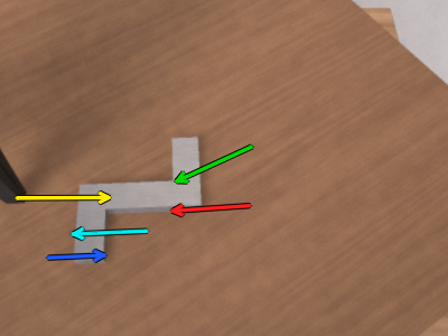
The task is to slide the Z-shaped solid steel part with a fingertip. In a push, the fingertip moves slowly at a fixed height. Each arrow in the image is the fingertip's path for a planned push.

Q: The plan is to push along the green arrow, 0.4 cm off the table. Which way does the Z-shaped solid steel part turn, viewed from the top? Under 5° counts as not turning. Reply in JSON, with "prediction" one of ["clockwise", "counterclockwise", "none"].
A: {"prediction": "none"}
